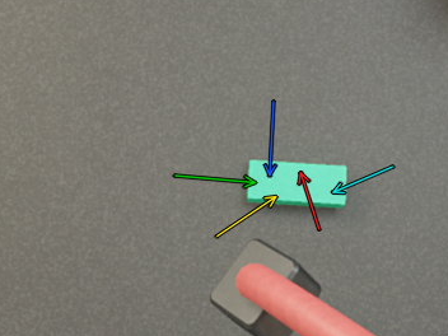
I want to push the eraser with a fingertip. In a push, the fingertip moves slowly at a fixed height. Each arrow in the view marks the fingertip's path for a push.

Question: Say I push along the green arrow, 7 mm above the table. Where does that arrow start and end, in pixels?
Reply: From (174, 175) to (255, 182)

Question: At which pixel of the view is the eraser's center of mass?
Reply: (296, 184)

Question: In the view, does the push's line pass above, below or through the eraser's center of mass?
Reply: Through it

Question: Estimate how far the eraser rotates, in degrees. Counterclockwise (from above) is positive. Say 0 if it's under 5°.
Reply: 0
